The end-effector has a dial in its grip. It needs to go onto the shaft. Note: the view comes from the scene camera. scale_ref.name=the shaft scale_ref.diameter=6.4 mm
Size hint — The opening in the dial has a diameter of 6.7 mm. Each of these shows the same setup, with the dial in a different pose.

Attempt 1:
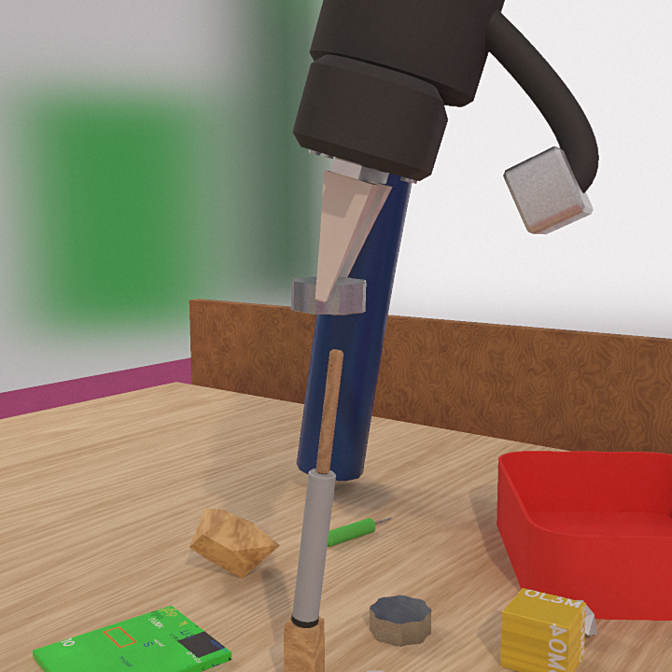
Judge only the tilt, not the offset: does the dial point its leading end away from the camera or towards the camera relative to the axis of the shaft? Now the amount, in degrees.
Towards, 1°
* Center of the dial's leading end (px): (328, 309)
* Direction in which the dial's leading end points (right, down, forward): [-0.02, 0.98, 0.17]

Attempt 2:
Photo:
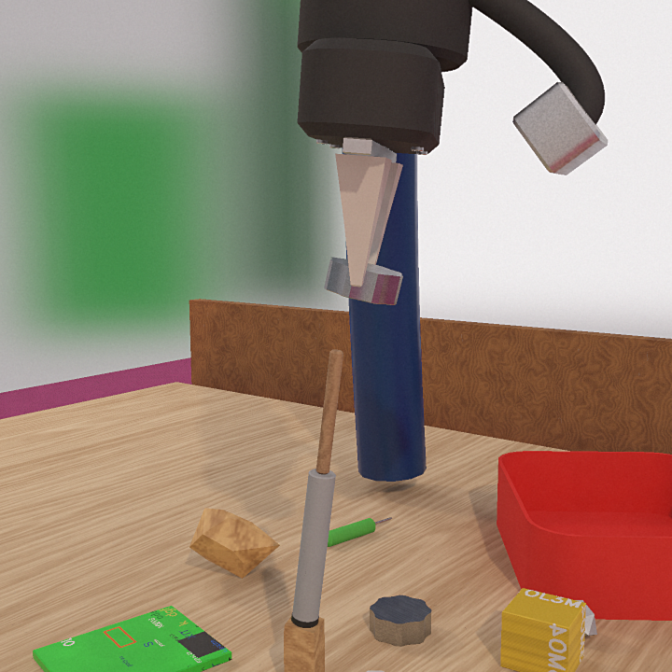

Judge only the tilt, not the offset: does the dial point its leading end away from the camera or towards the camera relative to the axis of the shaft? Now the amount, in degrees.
Away, 1°
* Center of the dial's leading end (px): (359, 295)
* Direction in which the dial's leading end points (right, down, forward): [-0.22, 0.96, 0.20]

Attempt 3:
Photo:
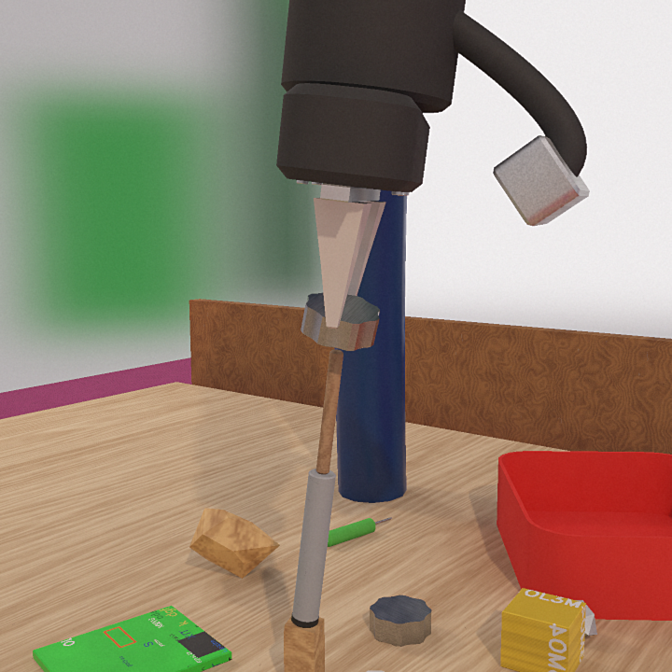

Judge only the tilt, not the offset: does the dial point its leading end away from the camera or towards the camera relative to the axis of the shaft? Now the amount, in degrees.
Away, 14°
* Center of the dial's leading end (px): (337, 333)
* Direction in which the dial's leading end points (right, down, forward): [-0.18, 0.89, 0.41]

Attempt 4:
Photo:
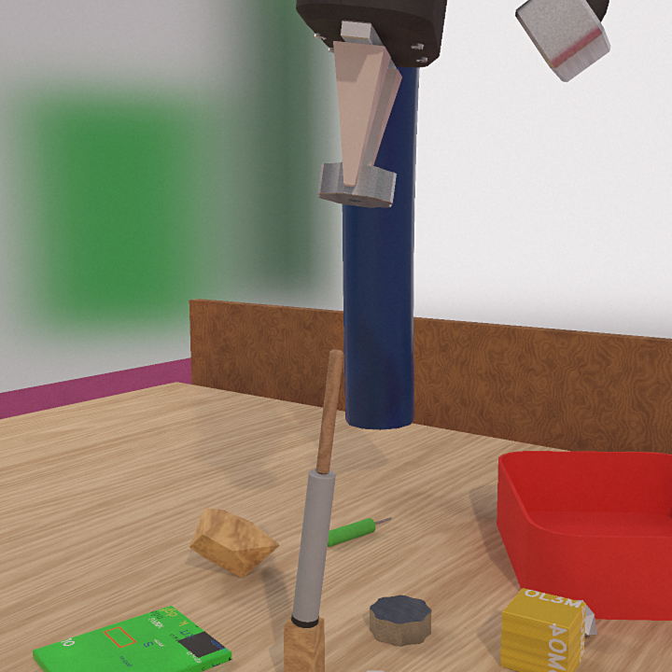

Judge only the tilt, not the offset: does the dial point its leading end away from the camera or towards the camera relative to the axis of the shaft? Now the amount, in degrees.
Towards, 9°
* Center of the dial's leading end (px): (354, 200)
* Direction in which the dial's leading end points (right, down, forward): [-0.13, 0.99, 0.02]

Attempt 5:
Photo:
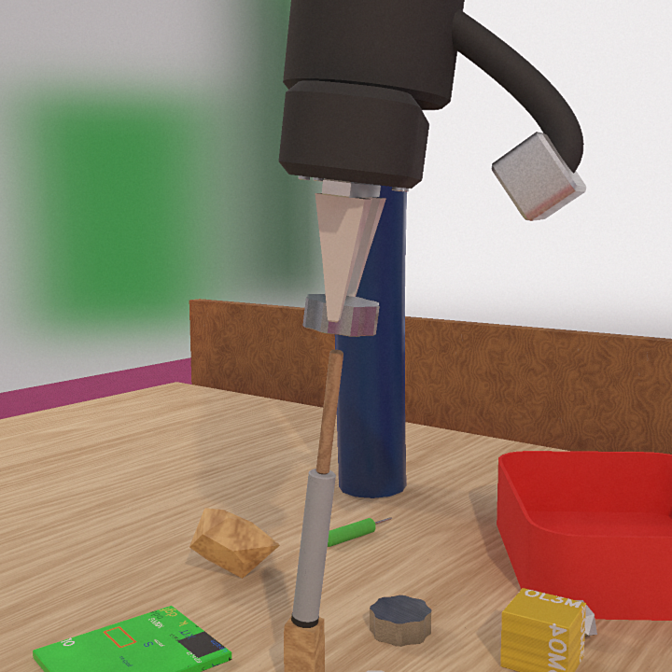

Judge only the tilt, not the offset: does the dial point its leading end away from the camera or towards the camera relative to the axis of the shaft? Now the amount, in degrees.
0°
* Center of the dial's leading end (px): (339, 328)
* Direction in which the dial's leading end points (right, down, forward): [-0.12, 0.98, 0.18]

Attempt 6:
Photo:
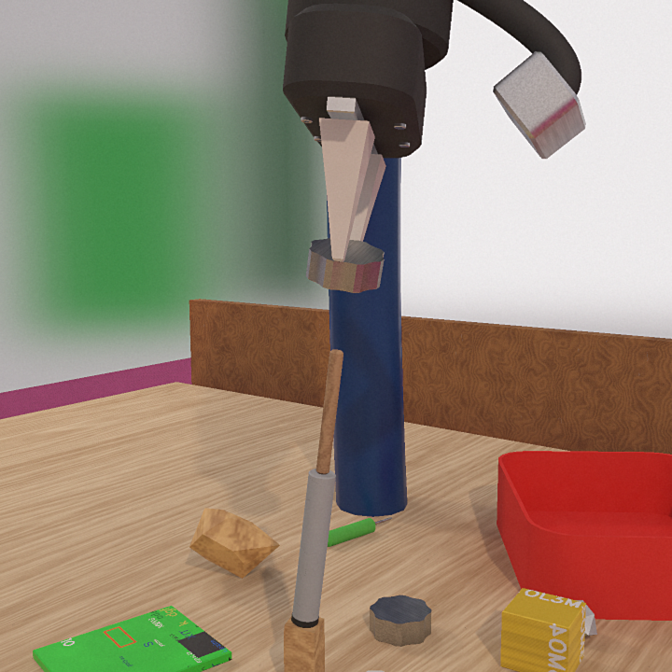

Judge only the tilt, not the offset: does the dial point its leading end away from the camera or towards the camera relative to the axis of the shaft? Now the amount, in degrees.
Away, 14°
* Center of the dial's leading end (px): (343, 278)
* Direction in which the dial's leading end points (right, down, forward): [-0.13, 0.90, 0.42]

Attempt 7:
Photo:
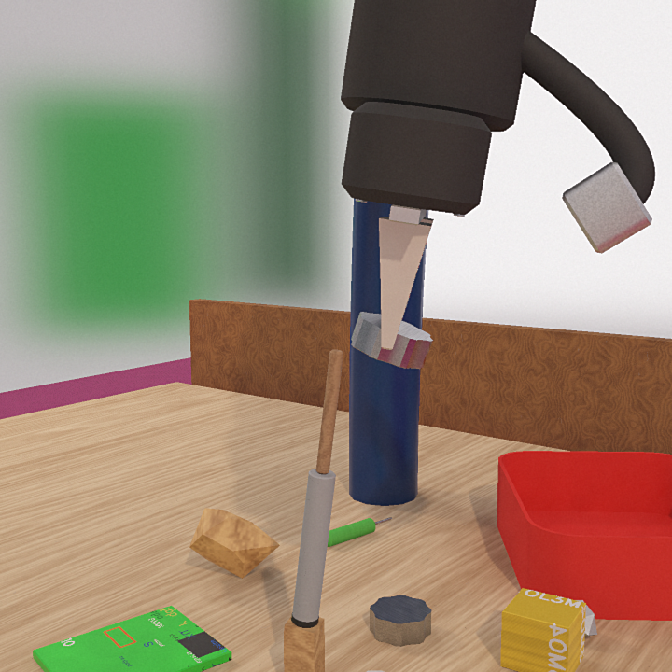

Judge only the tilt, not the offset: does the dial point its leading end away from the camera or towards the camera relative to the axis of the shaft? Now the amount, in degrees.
Away, 2°
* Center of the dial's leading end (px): (386, 353)
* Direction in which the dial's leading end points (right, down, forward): [-0.31, 0.92, 0.22]

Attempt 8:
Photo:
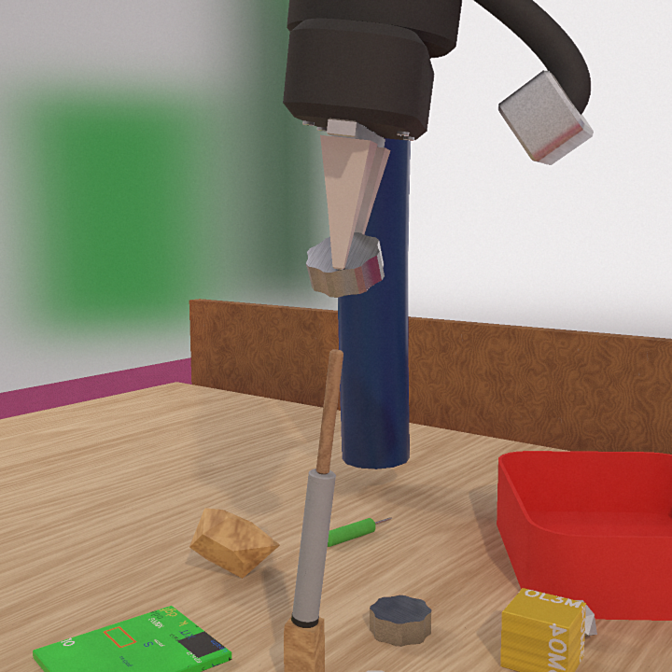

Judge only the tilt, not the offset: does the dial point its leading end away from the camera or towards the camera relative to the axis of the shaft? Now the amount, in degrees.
Away, 25°
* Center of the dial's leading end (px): (348, 276)
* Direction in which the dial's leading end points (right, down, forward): [0.19, 0.81, 0.56]
